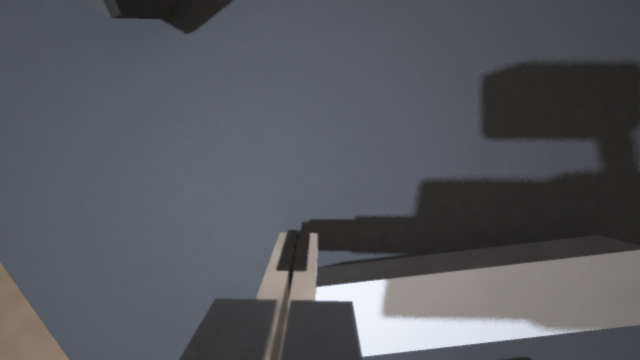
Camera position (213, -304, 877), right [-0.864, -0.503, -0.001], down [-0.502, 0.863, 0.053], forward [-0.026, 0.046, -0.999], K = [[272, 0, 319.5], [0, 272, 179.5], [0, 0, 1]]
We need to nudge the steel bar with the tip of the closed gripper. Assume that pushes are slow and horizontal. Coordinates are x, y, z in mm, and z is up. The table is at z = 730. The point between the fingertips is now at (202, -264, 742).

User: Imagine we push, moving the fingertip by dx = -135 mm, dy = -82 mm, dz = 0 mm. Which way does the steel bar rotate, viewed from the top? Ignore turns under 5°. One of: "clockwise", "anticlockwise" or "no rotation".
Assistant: no rotation

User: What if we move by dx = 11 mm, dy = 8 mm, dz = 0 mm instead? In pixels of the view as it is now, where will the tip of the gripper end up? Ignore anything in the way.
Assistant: (272, 248)
